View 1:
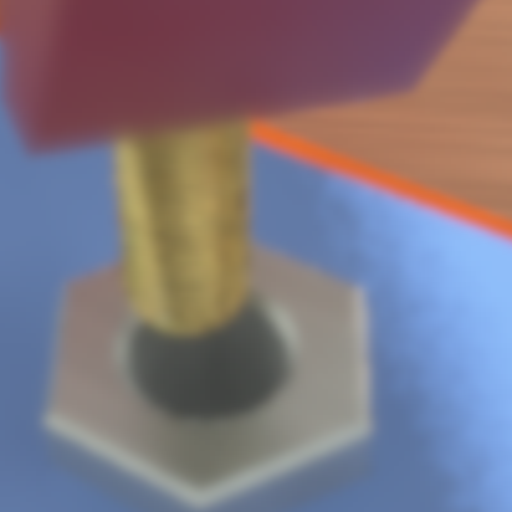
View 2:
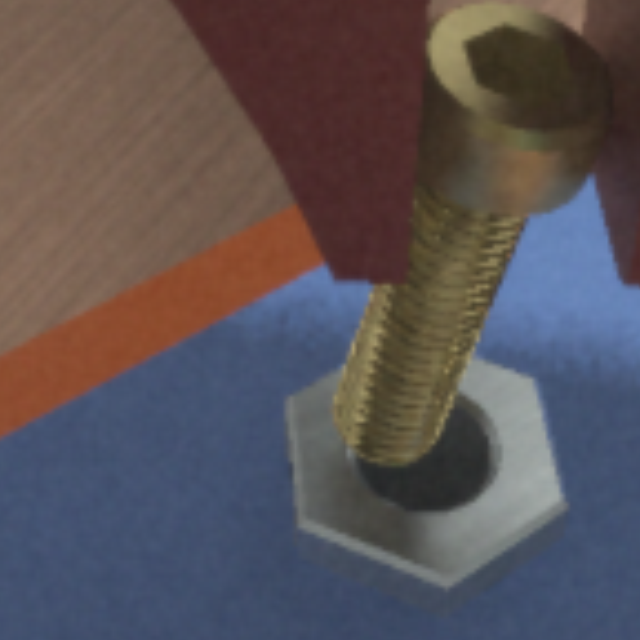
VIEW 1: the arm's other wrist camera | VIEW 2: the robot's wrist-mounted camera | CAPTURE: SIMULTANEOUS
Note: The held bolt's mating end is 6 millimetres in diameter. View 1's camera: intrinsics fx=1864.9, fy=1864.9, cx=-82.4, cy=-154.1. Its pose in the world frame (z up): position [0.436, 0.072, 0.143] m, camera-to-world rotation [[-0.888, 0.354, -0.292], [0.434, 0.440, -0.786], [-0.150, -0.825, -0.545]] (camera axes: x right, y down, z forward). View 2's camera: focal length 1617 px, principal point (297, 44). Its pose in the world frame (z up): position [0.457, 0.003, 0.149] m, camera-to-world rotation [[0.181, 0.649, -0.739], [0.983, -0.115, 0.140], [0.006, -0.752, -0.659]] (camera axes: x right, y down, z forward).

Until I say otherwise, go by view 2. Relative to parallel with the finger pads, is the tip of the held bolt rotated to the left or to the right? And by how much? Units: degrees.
10° left
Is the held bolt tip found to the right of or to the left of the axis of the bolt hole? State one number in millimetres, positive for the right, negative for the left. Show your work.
Tip at (384, 420), bolt hole at (423, 446)
Gap along the axis ≈ 2.2 mm
Pushed straight in, it lands at (382, 445)
Its miss has a component of 41.4 px to the left
Scale that way ≈ 18.19 px/mm
Offset = 41.4 / 18.19 = 2.3 mm
Answer: -2.3
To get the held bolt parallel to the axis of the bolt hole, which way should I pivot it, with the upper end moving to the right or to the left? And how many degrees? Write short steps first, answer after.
Tip at (384, 420)
20 mm back along its center line: (479, 170)
If it were straight, that would be at (401, 161)
The difference has a component of 78.2 px to the right
At about 21.77 px/mm, that's 78.2 / 21.77 = 3.6 mm
Its upper end leans asin(3.6 / 20) = 10° that way, so its tip points to the left
Answer: 10° left
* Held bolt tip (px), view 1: (185, 280)
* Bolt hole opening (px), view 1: (206, 348)
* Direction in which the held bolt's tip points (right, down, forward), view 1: [0.11, 0.72, 0.69]
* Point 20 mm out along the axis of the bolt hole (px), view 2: (448, 196)
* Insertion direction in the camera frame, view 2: [-0.01, 0.75, 0.66]
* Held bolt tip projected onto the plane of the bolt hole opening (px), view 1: (188, 313)
